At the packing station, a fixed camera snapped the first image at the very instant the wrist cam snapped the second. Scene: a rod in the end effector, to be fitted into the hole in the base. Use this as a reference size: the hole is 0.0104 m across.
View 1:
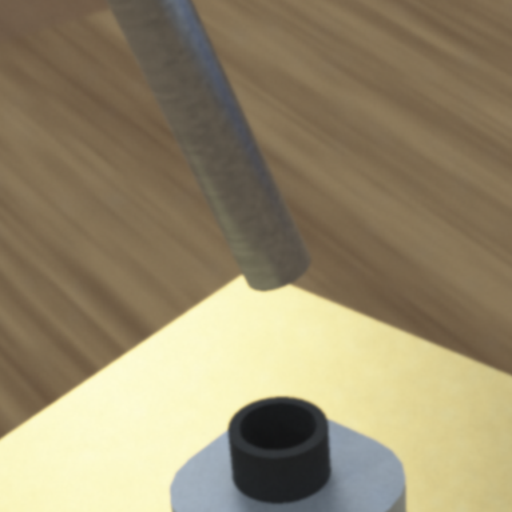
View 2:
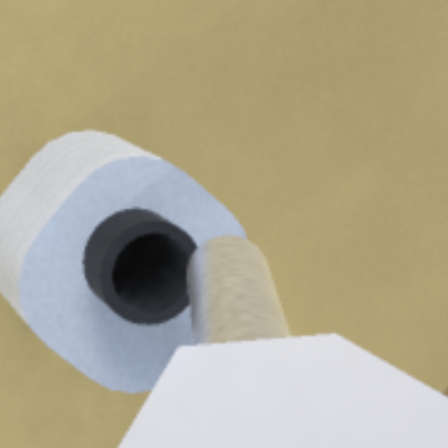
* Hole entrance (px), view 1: (277, 426)
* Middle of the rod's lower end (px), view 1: (278, 269)
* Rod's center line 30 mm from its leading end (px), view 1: (184, 73)
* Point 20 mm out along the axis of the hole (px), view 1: (267, 302)
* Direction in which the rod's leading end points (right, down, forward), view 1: [0.35, 0.71, 0.61]
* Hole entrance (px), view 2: (151, 273)
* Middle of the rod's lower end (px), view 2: (227, 274)
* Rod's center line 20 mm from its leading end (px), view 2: (239, 329)
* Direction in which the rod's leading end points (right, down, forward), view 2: [0.05, -0.26, 0.96]
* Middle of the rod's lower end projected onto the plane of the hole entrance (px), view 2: (164, 234)
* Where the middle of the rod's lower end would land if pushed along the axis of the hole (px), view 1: (288, 403)

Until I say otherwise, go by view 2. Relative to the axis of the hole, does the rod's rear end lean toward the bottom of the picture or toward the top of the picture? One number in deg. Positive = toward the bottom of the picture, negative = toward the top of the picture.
+1

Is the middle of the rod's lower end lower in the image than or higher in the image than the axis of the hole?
Higher

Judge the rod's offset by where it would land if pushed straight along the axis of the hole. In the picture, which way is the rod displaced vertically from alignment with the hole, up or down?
Up

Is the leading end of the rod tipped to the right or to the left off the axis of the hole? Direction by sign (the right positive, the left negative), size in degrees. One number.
+18

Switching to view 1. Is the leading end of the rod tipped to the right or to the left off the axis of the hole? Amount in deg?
Right, 18 degrees

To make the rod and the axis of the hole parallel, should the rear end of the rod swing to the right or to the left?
Right
